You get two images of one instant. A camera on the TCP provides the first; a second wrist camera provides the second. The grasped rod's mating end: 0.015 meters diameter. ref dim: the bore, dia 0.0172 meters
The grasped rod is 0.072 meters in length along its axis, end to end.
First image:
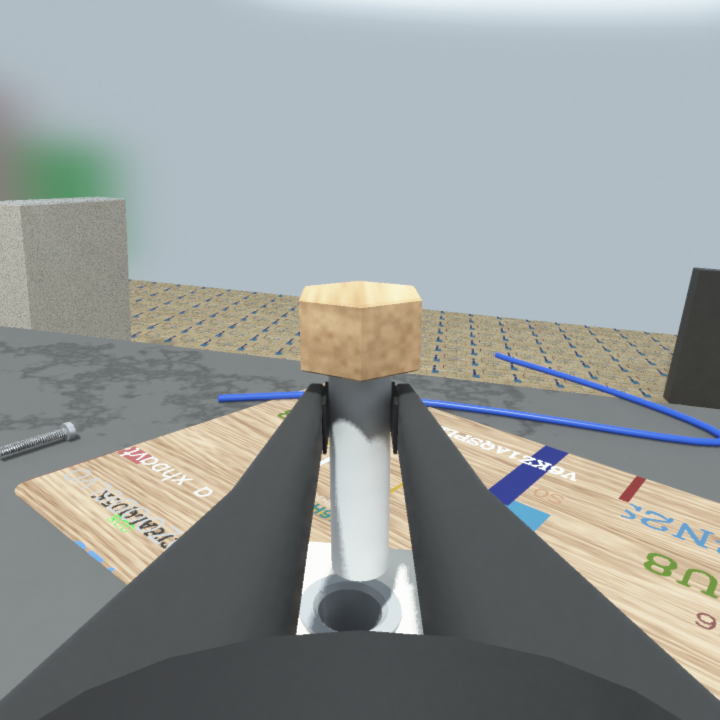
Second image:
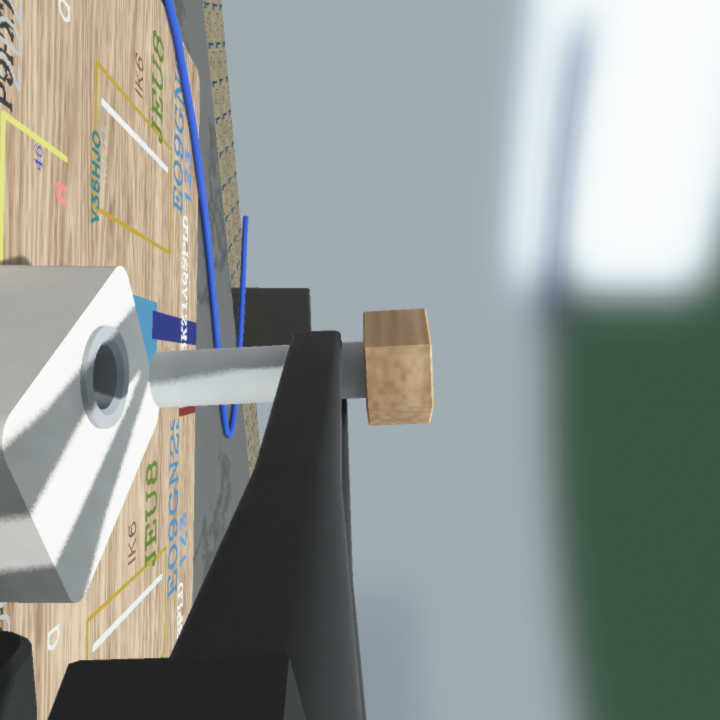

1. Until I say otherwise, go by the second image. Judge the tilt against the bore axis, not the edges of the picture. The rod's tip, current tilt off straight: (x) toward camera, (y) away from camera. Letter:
y

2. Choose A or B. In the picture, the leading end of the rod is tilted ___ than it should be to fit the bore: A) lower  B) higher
A

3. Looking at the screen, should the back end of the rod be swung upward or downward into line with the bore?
downward

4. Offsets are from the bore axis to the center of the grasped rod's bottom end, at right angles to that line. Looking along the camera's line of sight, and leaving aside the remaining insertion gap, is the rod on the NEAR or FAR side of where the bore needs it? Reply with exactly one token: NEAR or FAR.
FAR

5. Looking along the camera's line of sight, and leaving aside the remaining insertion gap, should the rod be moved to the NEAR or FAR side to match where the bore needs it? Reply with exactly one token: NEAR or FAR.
NEAR

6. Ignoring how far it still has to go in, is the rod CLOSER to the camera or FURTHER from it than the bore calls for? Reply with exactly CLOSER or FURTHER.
FURTHER
